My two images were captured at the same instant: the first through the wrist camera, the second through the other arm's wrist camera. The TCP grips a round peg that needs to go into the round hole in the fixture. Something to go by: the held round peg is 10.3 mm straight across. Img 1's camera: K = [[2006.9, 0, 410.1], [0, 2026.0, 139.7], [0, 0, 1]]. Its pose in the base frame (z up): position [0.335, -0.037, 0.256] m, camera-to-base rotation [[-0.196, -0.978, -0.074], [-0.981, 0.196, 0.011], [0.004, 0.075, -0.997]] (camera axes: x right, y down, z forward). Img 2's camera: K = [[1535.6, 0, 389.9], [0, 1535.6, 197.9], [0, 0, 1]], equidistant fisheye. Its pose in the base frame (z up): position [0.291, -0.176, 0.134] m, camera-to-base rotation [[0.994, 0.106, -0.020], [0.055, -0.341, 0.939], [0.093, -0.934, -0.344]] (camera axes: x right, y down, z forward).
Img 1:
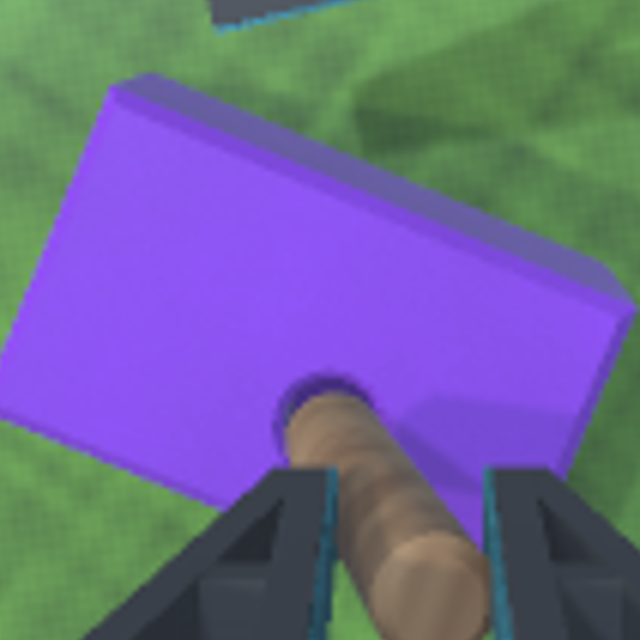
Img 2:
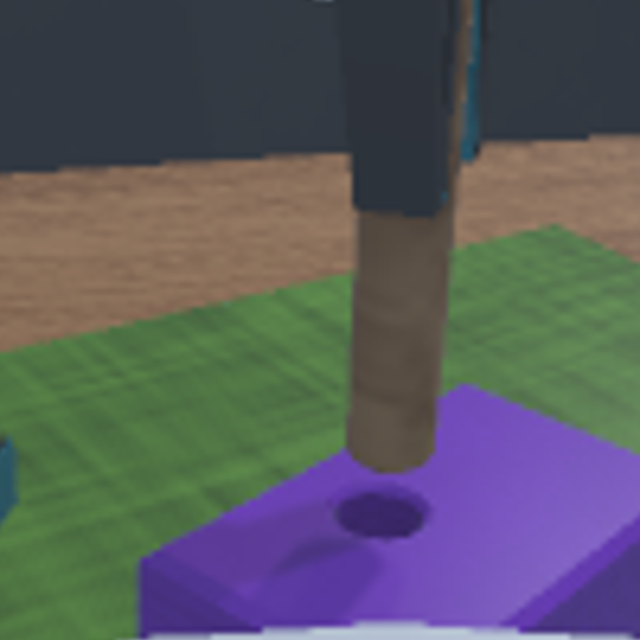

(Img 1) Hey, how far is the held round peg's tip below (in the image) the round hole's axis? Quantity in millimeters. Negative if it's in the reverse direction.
-0.6

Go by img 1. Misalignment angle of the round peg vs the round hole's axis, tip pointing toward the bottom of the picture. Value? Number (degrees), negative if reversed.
0

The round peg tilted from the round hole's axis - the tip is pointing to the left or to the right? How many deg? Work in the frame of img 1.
10 degrees left
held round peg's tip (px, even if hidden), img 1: (332, 438)
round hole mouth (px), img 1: (330, 427)
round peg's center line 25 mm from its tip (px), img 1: (368, 495)
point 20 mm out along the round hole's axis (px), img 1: (323, 471)
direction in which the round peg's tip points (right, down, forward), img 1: [-0.18, -0.07, 0.98]
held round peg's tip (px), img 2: (389, 453)
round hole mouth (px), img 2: (379, 509)
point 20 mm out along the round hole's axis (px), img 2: (395, 359)
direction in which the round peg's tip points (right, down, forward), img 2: [-0.05, 0.87, 0.50]
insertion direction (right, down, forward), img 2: [-0.09, 0.93, 0.34]
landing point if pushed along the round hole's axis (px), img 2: (383, 512)
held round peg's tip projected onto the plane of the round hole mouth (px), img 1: (335, 422)
